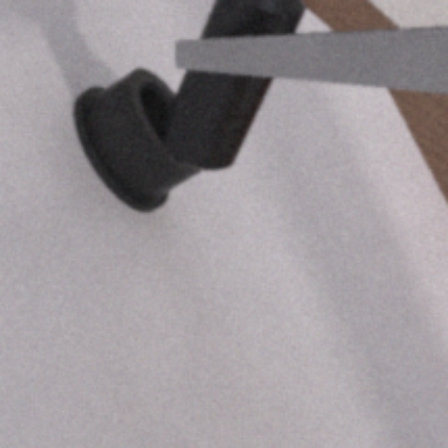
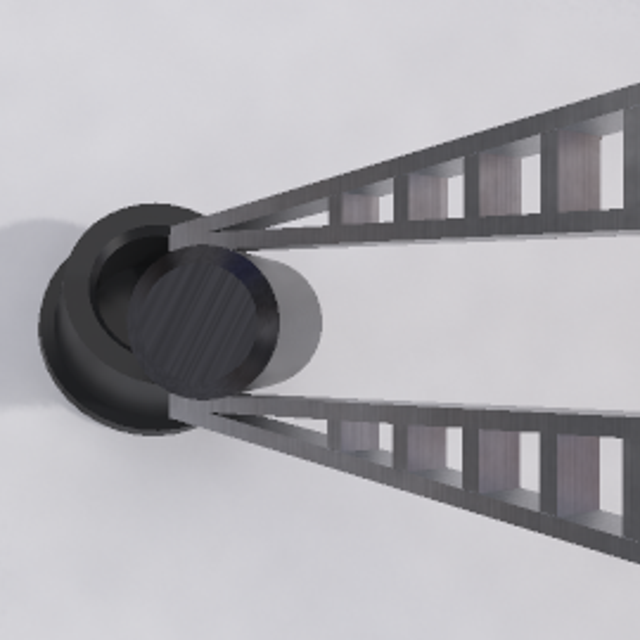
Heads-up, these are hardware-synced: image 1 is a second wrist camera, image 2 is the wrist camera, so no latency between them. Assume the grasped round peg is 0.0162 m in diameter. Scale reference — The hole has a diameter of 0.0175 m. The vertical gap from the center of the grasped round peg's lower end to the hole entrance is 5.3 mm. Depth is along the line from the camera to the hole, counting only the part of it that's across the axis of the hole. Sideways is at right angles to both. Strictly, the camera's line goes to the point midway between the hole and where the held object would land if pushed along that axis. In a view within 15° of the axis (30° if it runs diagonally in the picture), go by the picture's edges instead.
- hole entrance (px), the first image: [168, 120]
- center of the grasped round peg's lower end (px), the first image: [195, 151]
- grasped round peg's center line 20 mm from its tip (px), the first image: [231, 70]
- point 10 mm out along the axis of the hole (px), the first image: [205, 96]
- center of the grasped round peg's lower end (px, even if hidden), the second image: [261, 322]
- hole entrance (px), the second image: [163, 291]
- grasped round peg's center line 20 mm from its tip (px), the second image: [233, 322]
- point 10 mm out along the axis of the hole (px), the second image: [176, 257]
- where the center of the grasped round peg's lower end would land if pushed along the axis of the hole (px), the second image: [252, 339]
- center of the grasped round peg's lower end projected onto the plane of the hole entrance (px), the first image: [174, 164]
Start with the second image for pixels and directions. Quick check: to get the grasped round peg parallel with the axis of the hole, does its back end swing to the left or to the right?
right
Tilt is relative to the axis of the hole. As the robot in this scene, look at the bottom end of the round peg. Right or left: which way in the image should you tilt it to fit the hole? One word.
left
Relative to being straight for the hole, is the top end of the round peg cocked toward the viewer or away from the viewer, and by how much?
Toward the viewer, 32°
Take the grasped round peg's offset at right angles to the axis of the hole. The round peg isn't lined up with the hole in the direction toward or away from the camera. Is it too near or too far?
Too near
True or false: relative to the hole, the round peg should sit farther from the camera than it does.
True
